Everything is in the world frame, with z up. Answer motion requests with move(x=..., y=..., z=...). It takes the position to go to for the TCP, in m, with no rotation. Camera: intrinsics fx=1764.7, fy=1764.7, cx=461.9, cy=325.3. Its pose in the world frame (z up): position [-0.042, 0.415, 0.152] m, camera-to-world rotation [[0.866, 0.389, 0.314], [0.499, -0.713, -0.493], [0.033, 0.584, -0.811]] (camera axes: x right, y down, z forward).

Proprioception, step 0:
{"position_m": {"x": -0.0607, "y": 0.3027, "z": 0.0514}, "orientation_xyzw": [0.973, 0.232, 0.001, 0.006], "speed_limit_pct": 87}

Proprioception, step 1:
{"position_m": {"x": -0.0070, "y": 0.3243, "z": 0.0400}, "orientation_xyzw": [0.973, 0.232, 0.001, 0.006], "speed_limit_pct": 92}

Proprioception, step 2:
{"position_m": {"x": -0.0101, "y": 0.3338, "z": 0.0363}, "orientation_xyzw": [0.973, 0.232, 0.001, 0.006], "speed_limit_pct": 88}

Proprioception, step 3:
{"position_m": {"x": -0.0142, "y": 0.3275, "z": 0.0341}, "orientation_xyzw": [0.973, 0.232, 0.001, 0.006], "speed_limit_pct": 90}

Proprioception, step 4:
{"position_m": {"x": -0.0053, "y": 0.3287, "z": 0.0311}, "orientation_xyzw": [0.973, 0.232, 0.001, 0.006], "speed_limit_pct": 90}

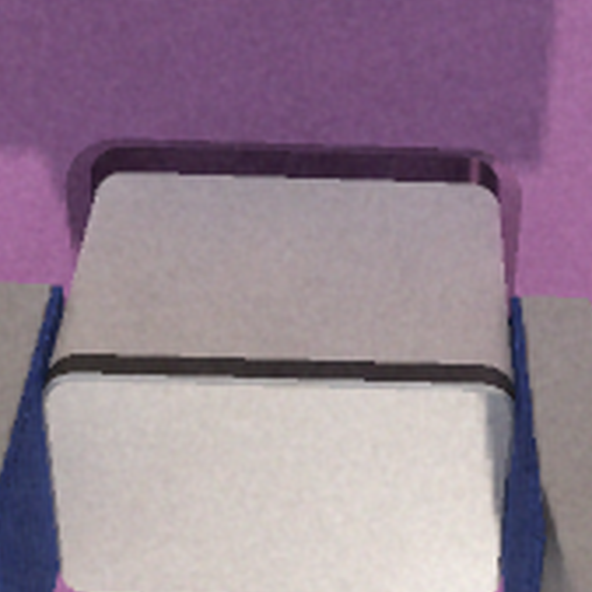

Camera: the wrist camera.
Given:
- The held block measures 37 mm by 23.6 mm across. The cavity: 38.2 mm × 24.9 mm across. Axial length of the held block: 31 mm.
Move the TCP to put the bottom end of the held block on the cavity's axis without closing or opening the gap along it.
move(x=-0.0056, y=0.3285, z=0.0311)
